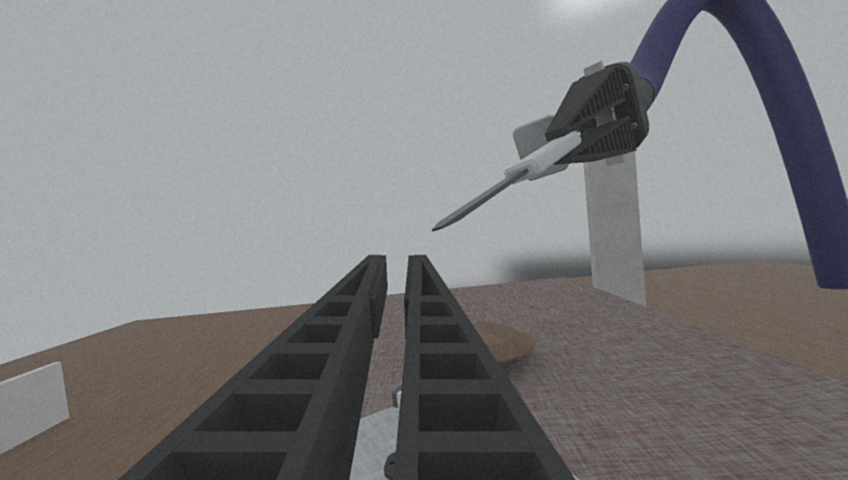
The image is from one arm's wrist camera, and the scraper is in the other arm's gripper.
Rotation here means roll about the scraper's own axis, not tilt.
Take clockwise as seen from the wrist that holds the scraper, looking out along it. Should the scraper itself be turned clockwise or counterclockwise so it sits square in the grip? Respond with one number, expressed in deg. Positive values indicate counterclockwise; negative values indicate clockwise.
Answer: 6
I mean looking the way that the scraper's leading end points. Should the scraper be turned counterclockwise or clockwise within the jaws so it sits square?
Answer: Counterclockwise
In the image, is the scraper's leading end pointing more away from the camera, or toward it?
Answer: Toward
